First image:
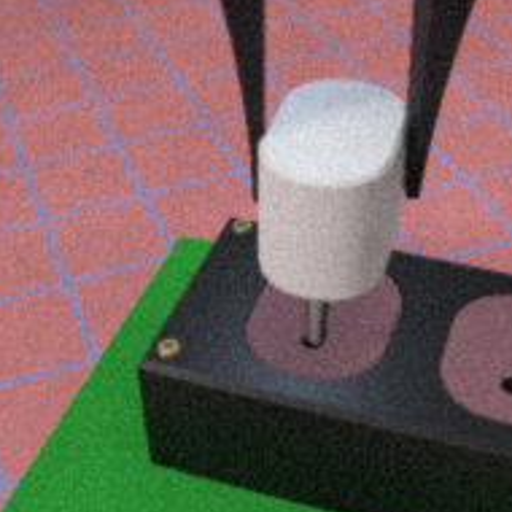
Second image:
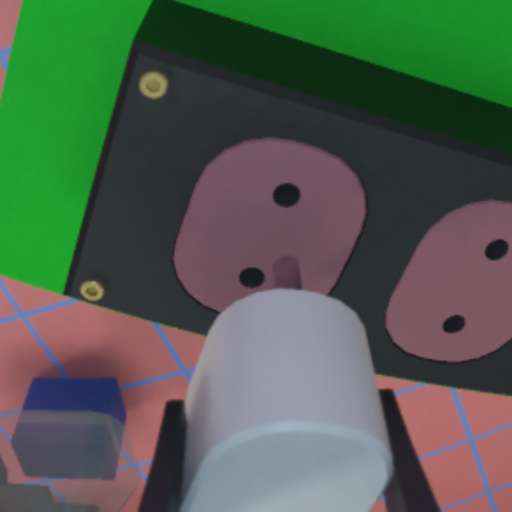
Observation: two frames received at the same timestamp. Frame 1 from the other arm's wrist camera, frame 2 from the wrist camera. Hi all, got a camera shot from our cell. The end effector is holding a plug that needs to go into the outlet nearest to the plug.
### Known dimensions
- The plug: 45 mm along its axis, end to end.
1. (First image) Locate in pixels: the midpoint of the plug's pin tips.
[327, 307]
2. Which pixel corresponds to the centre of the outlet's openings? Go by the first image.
[325, 312]
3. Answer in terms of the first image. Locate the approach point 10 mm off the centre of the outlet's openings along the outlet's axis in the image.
[326, 278]
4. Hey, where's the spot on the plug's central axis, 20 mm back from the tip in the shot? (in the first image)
[331, 231]
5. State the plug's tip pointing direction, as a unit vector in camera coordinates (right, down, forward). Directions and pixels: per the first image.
[-0.01, 0.76, 0.65]
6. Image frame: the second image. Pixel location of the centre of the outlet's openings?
[268, 238]
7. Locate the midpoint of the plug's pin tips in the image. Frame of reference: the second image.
[269, 305]
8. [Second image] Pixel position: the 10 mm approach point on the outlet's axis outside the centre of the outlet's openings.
[270, 269]
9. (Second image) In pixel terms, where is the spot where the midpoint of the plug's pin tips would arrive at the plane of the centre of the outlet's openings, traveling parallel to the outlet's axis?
[268, 275]
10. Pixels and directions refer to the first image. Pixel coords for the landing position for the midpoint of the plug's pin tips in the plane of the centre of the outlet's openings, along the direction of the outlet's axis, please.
[326, 339]
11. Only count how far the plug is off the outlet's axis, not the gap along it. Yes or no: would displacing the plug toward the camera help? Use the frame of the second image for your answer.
Yes
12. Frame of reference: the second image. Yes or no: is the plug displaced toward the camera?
No
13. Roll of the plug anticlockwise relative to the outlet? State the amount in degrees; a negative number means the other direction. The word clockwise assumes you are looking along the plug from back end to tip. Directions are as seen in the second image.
2
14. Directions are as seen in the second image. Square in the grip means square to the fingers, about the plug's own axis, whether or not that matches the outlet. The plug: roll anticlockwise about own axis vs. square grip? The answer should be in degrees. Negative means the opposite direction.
-19
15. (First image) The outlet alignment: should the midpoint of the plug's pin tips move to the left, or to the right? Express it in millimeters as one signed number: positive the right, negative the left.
-1
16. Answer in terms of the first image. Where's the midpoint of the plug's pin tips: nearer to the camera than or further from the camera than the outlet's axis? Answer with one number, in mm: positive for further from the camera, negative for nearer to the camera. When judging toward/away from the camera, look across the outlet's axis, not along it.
-8
